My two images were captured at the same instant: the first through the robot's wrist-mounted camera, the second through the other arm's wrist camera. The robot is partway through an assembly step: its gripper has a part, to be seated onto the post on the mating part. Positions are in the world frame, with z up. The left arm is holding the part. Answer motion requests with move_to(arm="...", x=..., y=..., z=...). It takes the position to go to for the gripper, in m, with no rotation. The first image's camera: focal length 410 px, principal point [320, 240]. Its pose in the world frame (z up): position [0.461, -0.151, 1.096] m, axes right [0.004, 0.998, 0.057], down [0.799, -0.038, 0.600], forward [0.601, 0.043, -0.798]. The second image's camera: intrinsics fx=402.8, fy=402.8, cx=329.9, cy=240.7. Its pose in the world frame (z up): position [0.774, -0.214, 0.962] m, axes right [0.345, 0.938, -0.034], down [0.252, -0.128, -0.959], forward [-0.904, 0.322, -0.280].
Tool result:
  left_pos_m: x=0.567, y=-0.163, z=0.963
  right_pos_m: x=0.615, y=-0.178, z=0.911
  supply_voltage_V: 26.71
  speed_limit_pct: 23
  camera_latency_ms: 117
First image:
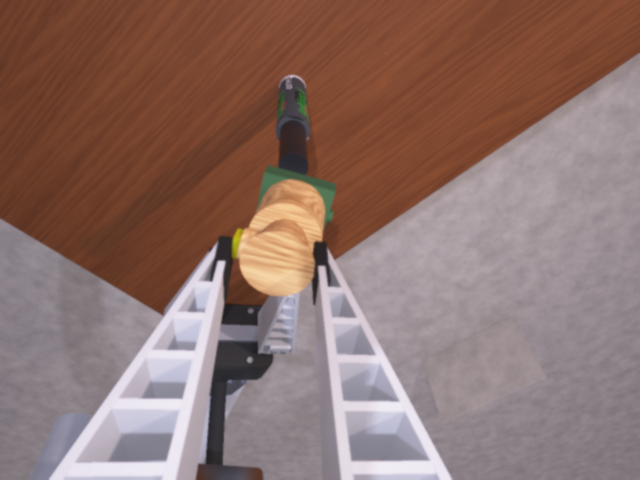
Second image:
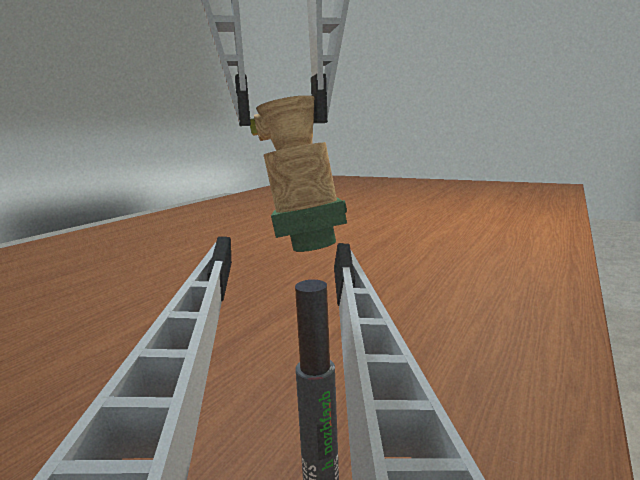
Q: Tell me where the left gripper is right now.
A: x=0.567, y=-0.163, z=0.963
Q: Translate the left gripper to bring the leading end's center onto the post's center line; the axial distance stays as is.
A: move_to(arm="left", x=0.563, y=-0.165, z=0.963)
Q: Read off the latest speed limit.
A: 23%
